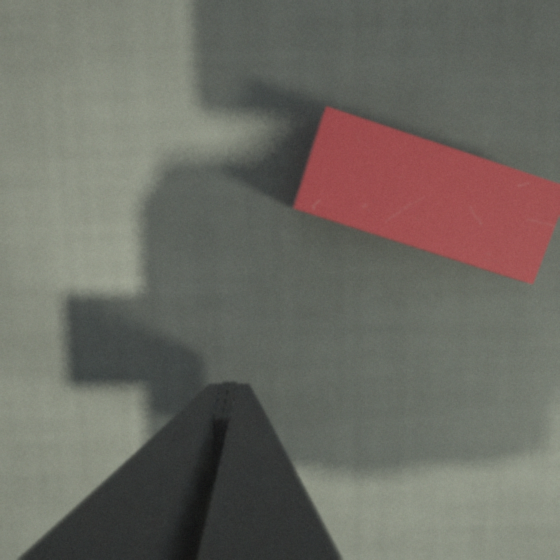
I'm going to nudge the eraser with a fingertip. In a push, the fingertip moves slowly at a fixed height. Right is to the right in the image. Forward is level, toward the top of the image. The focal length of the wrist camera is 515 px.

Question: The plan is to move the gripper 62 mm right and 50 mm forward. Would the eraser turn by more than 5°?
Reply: Yes.

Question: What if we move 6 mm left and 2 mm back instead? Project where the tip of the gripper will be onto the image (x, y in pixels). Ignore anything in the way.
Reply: (207, 419)

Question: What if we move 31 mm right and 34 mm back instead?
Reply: (354, 539)
